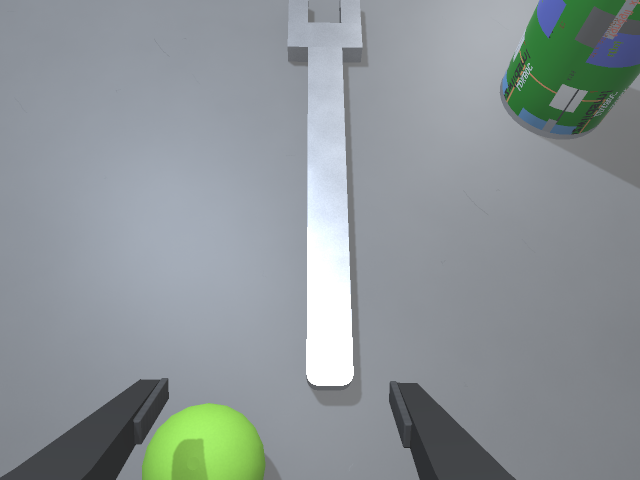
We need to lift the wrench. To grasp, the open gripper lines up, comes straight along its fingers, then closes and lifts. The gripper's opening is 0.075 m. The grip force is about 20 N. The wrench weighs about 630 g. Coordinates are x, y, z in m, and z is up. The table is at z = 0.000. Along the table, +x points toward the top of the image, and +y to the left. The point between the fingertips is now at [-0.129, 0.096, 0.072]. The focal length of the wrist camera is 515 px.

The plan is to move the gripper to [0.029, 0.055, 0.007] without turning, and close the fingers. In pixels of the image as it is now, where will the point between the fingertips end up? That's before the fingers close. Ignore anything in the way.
[362, 134]

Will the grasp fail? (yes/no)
no

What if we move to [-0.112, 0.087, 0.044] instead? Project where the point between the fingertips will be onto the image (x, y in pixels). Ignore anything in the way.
[305, 357]

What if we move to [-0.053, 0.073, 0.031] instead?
[335, 240]

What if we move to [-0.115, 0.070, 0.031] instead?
[345, 373]

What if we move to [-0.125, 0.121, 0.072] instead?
[205, 376]

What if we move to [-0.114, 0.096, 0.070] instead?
[279, 346]

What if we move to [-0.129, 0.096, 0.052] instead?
[281, 398]

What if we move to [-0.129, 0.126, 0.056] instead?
[198, 396]
